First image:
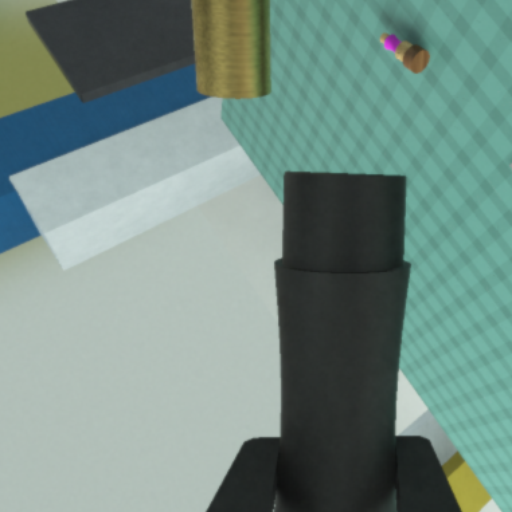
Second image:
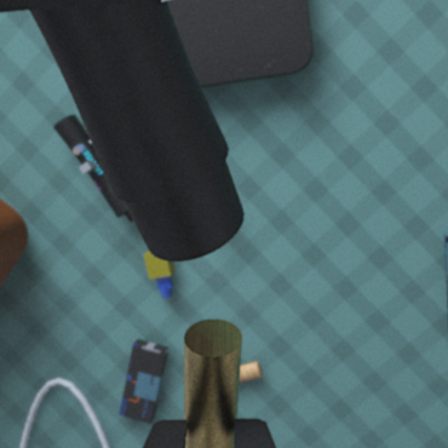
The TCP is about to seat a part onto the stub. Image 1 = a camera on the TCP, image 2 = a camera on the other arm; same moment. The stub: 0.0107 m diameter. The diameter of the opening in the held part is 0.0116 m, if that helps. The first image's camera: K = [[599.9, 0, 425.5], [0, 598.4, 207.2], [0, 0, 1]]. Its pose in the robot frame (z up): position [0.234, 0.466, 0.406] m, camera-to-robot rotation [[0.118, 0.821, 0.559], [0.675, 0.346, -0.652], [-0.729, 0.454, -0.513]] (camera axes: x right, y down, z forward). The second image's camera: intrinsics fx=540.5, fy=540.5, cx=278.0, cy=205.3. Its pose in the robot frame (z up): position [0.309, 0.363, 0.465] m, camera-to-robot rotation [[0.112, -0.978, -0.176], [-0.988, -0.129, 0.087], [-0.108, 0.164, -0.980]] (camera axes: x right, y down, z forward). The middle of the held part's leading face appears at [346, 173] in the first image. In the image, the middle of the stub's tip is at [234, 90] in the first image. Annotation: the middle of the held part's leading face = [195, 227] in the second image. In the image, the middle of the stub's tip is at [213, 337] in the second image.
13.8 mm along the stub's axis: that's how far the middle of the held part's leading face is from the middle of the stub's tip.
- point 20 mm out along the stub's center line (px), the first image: [239, 210]
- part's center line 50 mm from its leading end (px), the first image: [337, 461]
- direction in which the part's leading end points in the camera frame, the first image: [0.04, -1.00, -0.05]
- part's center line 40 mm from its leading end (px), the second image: [113, 35]
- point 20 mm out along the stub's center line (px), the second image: [216, 244]
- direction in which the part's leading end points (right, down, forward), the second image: [0.24, 0.79, 0.57]
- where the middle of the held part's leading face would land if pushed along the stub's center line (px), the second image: [195, 284]
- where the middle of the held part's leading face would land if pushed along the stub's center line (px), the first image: [349, 92]
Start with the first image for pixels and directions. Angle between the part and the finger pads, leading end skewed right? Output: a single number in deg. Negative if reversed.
-1
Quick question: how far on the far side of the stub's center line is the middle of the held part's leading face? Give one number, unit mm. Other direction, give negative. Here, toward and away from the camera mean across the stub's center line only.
+1.4
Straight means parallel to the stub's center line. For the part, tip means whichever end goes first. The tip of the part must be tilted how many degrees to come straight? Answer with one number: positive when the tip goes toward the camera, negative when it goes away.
+21°
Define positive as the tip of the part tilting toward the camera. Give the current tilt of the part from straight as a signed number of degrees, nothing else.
-21
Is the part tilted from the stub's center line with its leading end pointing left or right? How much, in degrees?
right, 1°
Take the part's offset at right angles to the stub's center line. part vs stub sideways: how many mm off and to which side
17.4 mm, right
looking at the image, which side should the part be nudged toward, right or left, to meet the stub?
left
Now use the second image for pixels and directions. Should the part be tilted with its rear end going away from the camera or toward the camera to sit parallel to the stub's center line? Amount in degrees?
away, 8°
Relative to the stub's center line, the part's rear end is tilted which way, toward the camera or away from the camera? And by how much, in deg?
toward, 8°
